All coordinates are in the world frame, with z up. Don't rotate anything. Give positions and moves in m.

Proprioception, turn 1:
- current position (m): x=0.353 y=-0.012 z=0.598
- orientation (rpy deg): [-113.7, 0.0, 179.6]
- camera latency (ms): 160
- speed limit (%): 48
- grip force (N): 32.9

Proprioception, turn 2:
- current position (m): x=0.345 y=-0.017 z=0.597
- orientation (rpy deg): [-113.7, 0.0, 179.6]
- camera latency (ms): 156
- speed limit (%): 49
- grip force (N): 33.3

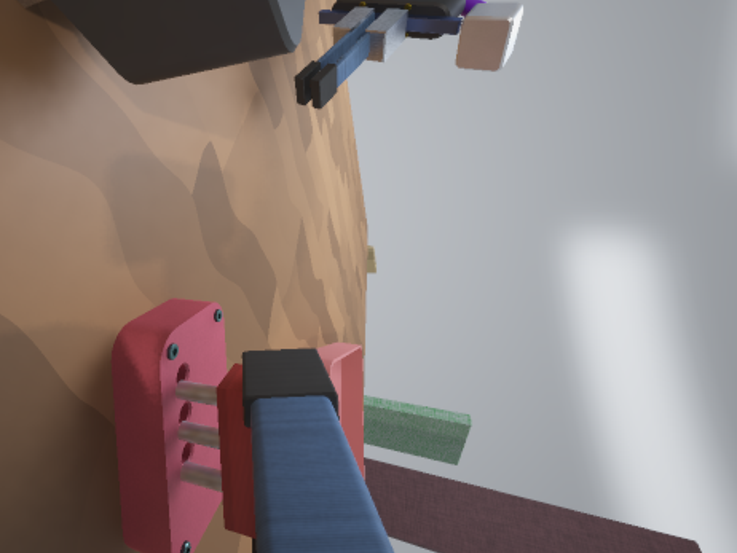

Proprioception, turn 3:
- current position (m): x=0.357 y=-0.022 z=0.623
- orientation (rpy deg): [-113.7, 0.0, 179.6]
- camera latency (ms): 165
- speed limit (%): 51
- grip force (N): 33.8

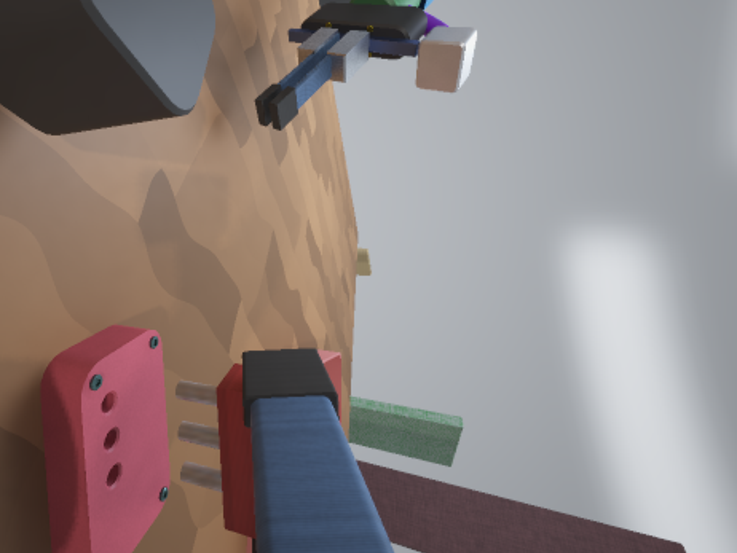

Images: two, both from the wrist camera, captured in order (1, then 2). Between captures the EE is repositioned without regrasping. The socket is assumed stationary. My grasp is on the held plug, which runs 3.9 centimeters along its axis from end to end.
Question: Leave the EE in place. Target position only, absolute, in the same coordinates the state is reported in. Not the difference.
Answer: x=0.357 y=-0.022 z=0.623
